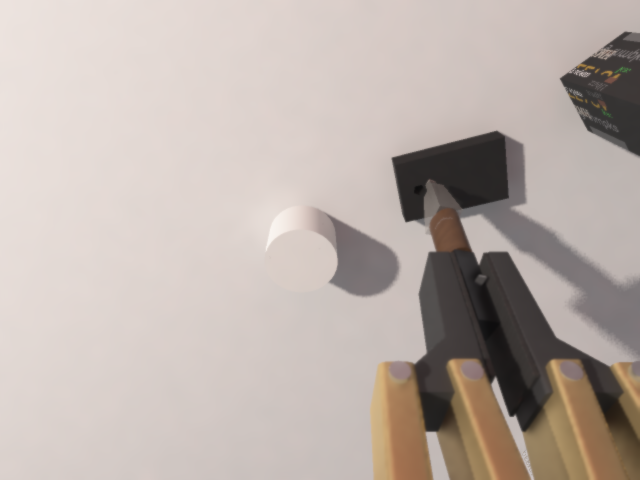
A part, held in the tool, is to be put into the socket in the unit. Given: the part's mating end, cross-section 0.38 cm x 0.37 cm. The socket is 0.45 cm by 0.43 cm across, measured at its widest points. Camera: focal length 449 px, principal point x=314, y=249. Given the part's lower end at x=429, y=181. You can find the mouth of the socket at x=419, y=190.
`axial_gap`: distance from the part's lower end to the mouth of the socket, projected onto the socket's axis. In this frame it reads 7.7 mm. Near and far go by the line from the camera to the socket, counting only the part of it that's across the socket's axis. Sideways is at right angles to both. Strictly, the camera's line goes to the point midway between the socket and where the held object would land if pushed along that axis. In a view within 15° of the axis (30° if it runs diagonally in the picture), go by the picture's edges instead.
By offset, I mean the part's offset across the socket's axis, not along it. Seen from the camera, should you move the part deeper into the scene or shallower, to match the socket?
Deeper

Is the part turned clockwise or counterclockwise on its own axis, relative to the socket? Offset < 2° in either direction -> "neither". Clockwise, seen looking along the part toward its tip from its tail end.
Clockwise

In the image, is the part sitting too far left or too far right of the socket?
Right

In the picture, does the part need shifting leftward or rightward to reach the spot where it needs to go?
It needs shifting leftward.

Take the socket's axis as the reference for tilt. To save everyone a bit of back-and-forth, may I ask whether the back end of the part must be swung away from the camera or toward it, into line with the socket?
Toward

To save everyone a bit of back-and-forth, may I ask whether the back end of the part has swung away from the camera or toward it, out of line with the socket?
Away
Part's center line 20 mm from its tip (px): x=441, y=214
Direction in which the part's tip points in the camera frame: [0.00, -0.68, 0.74]
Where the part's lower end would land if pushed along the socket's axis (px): x=425, y=174
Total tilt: 13°
